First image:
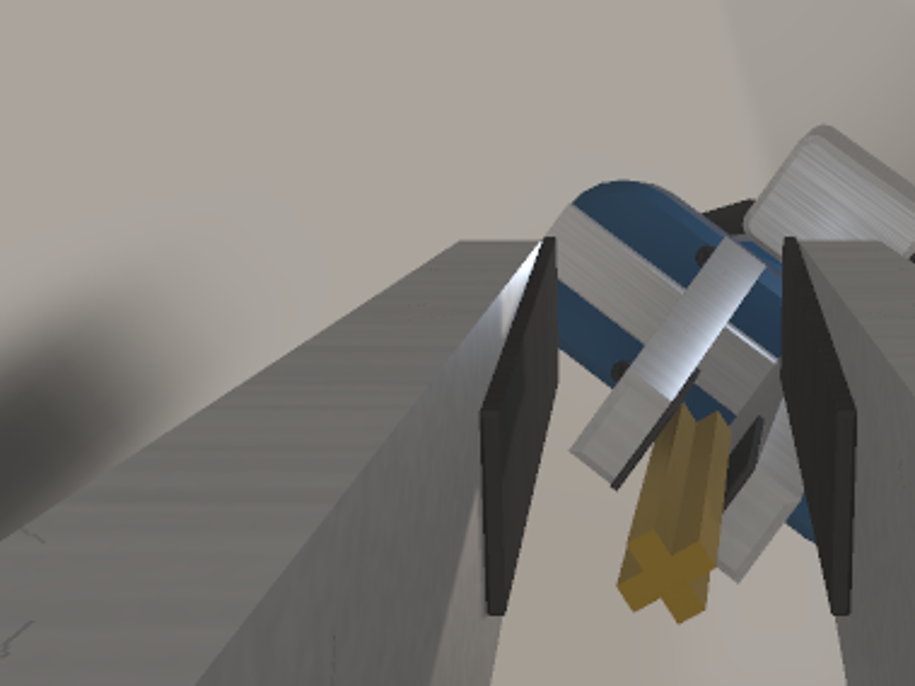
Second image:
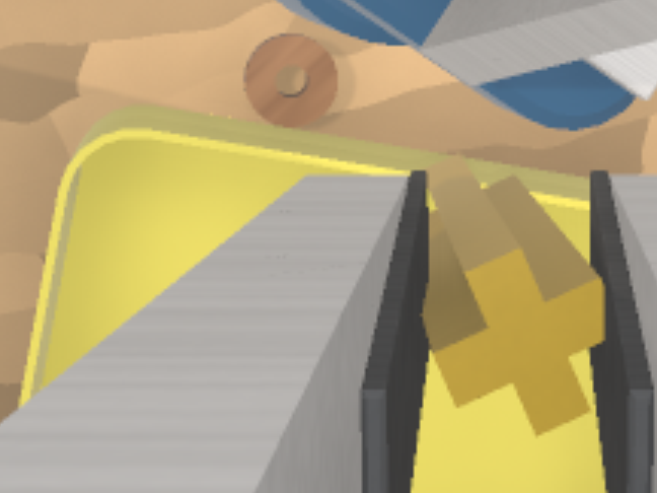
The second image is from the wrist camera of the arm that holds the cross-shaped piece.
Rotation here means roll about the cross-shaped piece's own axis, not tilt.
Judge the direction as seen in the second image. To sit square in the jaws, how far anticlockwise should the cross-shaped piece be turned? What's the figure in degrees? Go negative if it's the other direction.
-23
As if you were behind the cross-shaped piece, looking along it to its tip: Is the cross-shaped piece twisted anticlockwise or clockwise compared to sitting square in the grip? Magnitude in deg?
anticlockwise, 23°
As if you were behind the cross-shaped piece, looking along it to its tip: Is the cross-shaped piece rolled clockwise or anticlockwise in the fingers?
anticlockwise
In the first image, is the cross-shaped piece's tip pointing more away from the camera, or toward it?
toward
